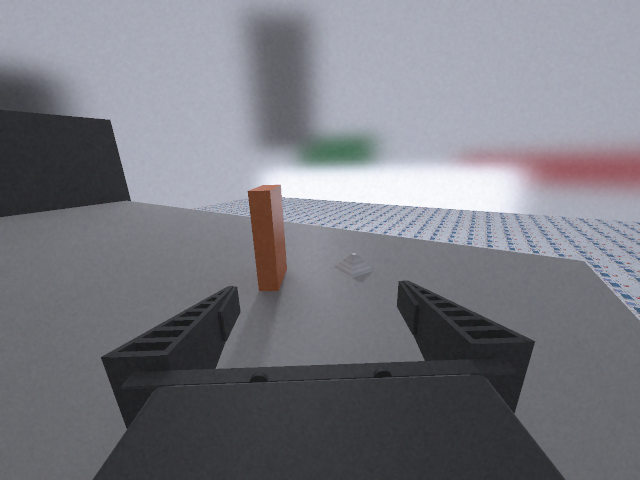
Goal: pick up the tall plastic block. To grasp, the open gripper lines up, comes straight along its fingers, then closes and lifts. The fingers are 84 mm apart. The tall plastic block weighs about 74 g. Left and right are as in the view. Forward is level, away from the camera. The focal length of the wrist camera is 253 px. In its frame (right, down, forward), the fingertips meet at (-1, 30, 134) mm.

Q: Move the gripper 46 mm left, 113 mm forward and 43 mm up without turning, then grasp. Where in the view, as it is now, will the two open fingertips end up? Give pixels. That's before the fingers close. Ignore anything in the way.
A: (220, 192) and (313, 189)

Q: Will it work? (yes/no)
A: yes

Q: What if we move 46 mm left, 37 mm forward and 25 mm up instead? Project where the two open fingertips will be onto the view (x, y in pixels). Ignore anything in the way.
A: (181, 235) and (312, 231)

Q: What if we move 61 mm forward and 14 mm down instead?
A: (265, 272) and (373, 269)

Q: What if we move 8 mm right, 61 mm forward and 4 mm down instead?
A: (275, 260) and (384, 257)

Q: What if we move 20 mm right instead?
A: (277, 298) and (435, 292)

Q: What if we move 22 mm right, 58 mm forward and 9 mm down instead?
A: (292, 268) and (403, 264)

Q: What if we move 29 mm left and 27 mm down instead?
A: (193, 342) and (342, 336)

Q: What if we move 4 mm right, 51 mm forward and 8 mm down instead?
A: (267, 271) and (381, 268)
